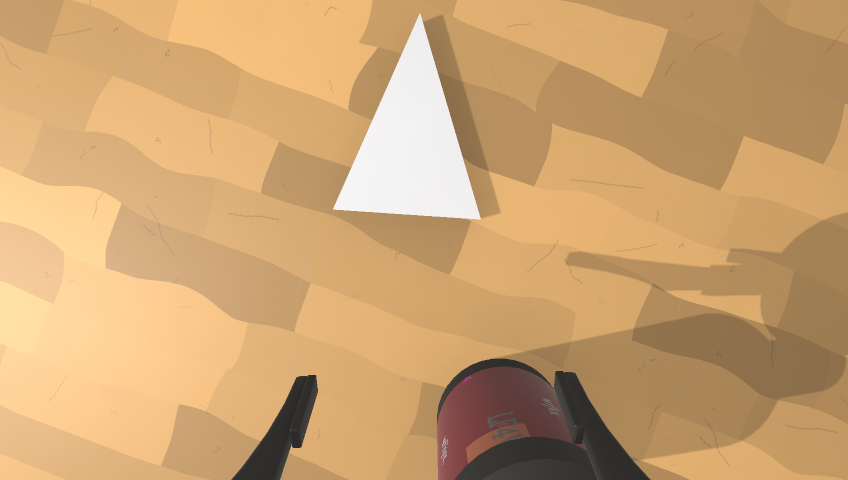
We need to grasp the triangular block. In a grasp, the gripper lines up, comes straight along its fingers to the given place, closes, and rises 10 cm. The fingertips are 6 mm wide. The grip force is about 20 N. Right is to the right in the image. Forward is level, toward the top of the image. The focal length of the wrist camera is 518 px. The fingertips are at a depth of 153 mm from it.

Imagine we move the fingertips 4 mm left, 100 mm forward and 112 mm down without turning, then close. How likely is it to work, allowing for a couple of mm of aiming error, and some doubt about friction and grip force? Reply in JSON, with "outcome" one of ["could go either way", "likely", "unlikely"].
{"outcome": "likely"}

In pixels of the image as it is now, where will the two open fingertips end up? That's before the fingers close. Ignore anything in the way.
[356, 115] and [495, 111]
